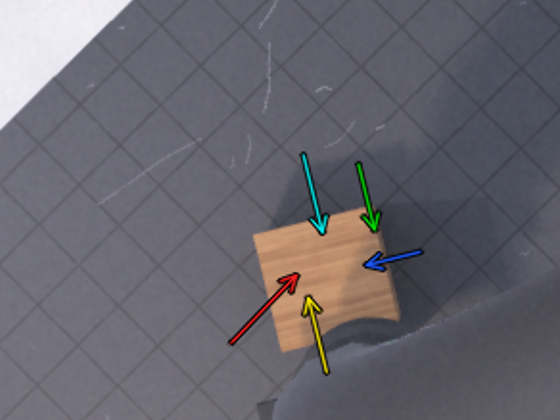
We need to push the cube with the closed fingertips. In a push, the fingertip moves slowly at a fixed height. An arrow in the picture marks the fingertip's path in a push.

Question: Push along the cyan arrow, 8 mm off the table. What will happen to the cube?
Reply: It slides along with almost no turn.
